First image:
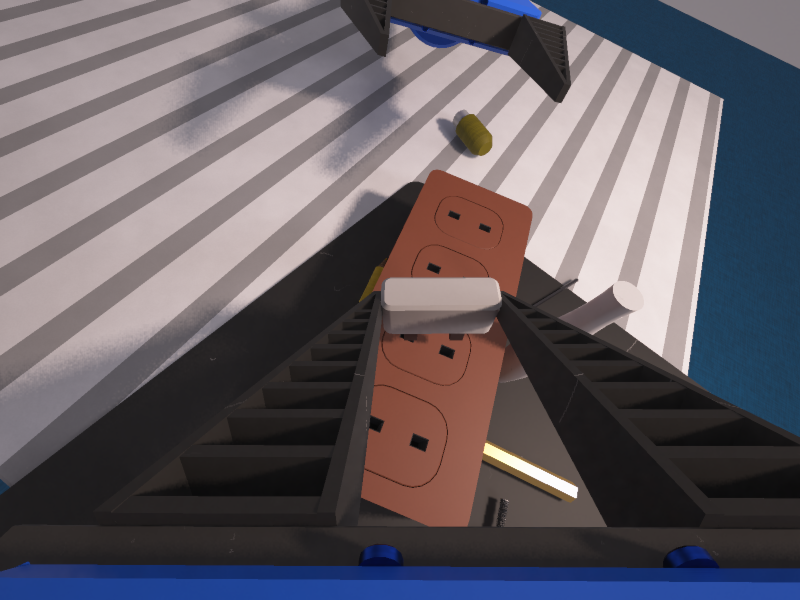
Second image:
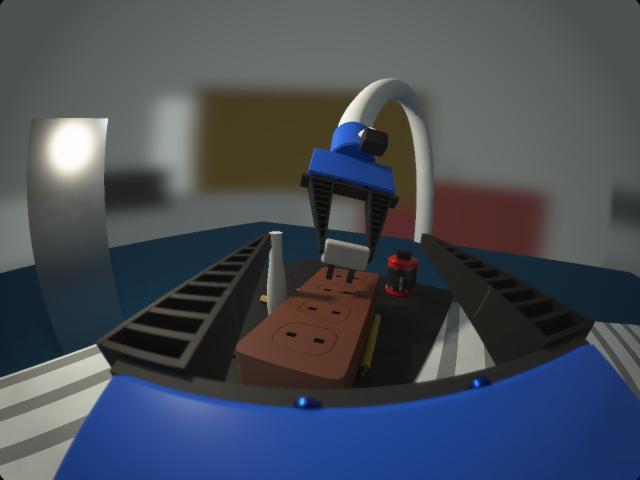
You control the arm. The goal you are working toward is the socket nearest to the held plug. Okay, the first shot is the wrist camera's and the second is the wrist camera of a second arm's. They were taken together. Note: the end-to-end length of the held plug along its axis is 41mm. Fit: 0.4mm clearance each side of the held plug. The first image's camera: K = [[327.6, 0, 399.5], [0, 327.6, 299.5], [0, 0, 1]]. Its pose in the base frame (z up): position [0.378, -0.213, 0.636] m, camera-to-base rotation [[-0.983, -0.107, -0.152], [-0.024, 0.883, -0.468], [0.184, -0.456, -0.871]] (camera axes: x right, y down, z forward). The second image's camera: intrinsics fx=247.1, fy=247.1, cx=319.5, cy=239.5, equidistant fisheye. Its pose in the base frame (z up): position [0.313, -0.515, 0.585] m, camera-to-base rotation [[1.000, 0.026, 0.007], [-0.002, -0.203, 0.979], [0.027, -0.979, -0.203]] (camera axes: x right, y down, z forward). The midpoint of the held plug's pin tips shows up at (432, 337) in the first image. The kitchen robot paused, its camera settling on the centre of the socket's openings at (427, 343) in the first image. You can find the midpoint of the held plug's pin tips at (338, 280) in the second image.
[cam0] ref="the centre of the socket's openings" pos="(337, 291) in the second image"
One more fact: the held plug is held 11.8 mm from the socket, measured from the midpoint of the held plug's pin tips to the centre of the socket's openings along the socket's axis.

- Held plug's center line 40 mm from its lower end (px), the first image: (440, 293)
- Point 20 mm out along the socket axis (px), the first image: (438, 329)
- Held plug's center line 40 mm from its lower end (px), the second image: (348, 245)
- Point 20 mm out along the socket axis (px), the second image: (338, 273)
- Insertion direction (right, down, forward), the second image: [-0.03, 0.98, 0.20]
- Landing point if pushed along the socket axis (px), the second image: (338, 291)
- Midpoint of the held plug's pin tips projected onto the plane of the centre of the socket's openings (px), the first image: (426, 345)
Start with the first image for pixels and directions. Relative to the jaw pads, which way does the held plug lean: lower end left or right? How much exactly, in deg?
0°
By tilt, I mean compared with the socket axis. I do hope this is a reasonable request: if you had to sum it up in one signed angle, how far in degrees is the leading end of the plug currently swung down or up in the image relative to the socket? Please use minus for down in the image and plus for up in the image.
-4°
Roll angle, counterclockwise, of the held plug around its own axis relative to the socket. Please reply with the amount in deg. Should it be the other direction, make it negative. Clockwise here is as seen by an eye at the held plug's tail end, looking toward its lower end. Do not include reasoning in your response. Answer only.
20
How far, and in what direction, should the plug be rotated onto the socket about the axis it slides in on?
20 degrees clockwise
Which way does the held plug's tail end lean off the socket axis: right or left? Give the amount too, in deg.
Left, 11°
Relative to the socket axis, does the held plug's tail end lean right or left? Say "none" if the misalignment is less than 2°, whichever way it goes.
Left
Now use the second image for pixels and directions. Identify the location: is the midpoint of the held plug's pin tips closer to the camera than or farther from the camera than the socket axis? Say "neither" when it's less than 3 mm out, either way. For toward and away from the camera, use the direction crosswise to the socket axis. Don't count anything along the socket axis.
neither
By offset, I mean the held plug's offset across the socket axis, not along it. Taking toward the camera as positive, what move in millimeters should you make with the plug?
0.9 mm
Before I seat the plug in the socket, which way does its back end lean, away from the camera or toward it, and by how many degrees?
Toward the camera, by 2 degrees.
